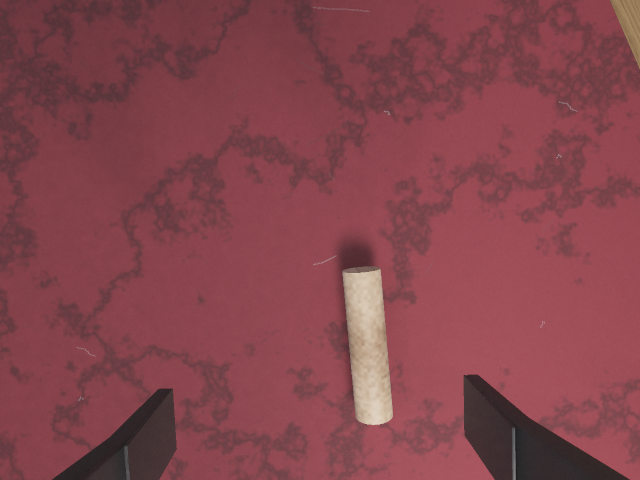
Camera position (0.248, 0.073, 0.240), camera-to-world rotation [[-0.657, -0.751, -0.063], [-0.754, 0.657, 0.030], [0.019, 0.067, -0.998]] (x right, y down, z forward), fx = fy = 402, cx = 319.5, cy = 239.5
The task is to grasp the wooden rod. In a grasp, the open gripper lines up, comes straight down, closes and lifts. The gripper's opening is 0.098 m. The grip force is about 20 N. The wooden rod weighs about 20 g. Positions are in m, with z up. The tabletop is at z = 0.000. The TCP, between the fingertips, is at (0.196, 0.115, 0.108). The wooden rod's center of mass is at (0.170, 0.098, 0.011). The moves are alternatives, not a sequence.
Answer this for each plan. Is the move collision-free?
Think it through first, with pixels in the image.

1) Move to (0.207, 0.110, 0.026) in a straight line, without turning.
Path of the gripper's tip: (320, 411) to (311, 316)
Height above the table: 0.108 m to 0.026 m
Nothing is in the way.
Answer: Yes

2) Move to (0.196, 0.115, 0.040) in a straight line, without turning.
Path of the gripper's tip: (320, 411) to (317, 346)
Height above the table: 0.108 m to 0.040 m
Nothing is in the way.
Answer: Yes
